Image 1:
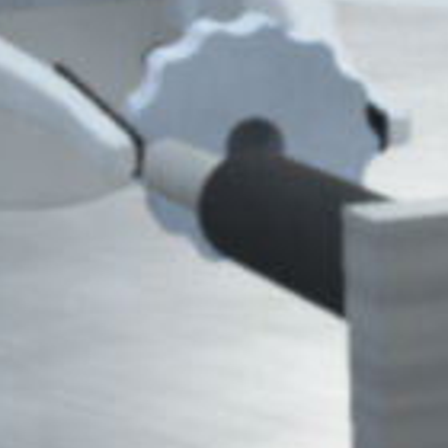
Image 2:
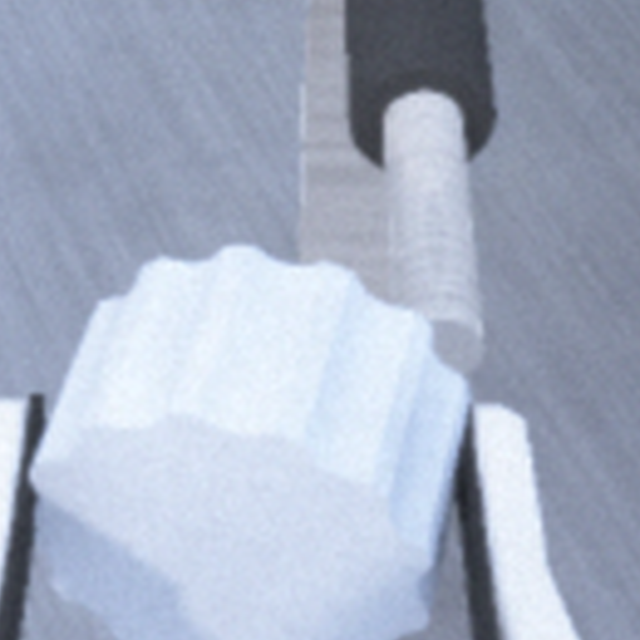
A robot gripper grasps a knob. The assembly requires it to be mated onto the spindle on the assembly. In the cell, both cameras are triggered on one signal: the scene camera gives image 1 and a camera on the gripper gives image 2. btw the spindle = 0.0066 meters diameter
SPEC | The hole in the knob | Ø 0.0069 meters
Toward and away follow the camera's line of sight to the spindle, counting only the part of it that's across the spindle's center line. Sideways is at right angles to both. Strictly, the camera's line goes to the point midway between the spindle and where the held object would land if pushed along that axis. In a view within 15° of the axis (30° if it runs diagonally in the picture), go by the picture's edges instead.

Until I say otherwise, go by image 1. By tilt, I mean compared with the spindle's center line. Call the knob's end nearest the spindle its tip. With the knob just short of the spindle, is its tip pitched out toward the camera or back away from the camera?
Out toward the camera
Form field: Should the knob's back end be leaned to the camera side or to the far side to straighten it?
The back end should be leaned 12° to the camera side.
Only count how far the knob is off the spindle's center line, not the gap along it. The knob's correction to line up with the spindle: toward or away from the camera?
Toward
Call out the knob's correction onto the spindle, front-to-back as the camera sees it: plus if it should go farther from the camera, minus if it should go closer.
-11 mm
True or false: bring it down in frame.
True
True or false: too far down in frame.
False
